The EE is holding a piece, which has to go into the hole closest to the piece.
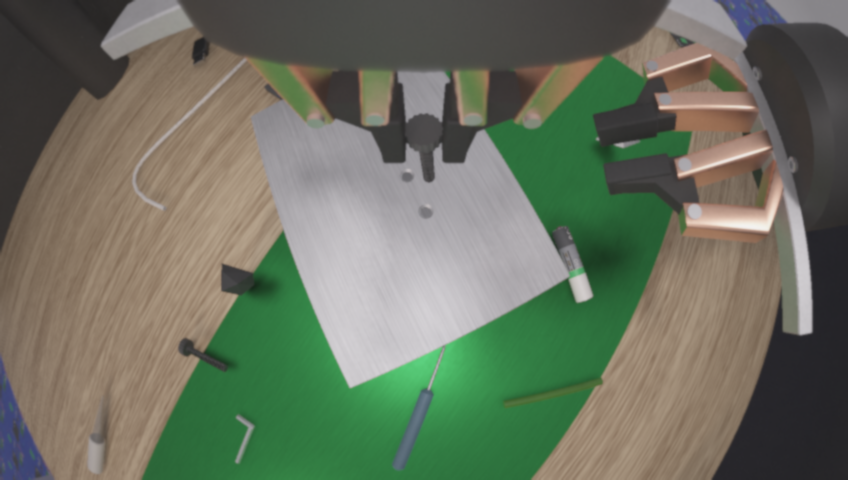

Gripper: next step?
Swing the piece's back end 3° right, pivoting on its lower end. Move the piece 1.5 mm left and 3.1 mm closer to the camera. Then guide it straight in.
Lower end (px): (429, 177)
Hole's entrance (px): (425, 211)
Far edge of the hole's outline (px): (425, 206)
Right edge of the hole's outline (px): (431, 211)
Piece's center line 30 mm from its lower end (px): (424, 141)
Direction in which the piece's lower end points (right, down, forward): [0.06, 0.22, 0.97]
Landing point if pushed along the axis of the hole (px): (428, 205)
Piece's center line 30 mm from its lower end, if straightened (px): (429, 139)
